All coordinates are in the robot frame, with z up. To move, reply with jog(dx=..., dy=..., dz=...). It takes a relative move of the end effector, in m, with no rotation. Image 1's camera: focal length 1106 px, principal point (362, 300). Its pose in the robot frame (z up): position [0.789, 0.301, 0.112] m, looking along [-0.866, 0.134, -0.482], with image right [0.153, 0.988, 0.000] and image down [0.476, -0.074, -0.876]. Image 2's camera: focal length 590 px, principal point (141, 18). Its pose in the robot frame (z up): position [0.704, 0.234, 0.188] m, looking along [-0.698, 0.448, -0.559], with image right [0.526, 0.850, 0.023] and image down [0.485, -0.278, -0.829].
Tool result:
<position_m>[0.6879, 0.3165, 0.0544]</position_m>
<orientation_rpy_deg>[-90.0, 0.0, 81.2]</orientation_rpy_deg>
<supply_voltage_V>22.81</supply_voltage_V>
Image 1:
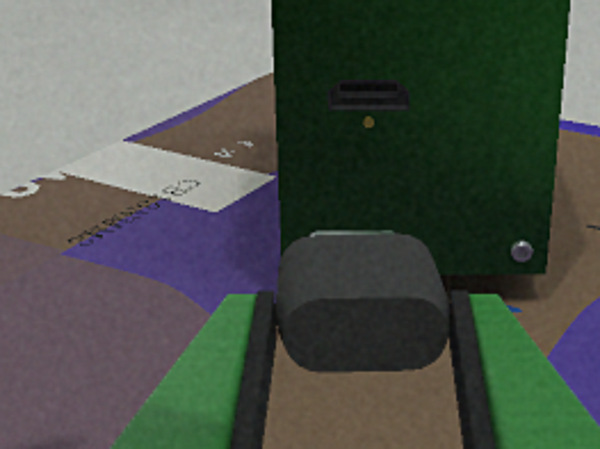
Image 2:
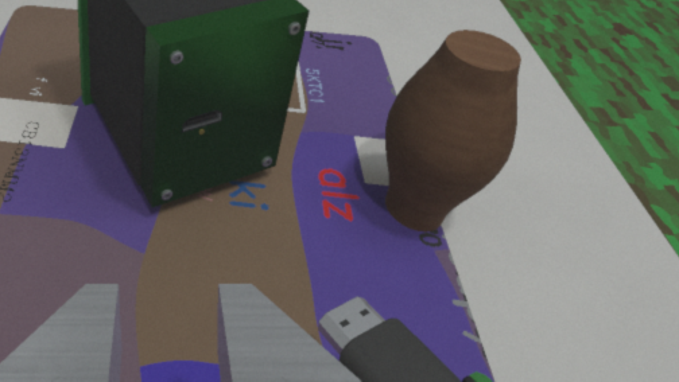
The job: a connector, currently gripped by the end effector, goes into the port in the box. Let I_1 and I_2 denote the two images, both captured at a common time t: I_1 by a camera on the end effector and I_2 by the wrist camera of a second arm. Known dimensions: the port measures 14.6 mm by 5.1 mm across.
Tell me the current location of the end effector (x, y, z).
[0.6879, 0.3165, 0.0544]

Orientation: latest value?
[-90.0, 0.0, 81.2]

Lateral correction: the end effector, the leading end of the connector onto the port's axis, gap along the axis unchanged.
jog(dx=0.0004, dy=0.0023, dz=-0.0047)
